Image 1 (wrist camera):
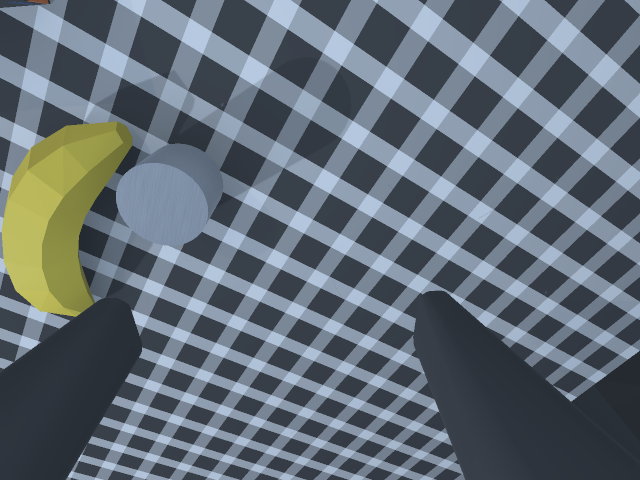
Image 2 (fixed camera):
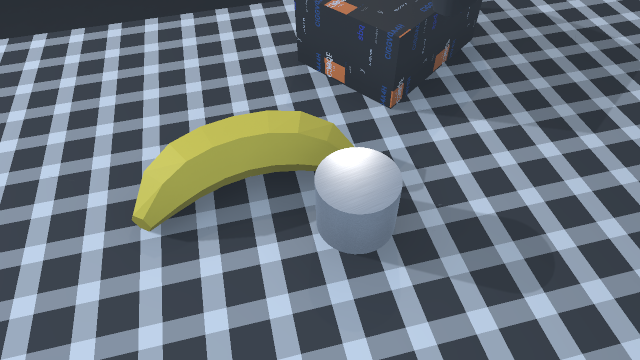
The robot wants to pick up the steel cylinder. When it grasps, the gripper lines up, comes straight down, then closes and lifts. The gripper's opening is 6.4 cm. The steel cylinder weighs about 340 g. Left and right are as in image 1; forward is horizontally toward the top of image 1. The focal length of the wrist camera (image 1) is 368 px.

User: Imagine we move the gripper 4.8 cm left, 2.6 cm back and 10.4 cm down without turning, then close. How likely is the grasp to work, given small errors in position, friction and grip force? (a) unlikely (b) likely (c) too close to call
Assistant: c

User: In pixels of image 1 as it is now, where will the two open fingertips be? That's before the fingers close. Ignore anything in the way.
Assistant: (137, 226) and (263, 224)

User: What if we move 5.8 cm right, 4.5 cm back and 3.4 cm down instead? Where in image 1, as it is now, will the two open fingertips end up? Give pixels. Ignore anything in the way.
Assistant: (360, 353) and (532, 349)

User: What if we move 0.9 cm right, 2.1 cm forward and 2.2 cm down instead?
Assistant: (189, 203) and (440, 198)

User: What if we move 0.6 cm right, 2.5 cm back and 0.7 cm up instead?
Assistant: (173, 424) and (433, 417)
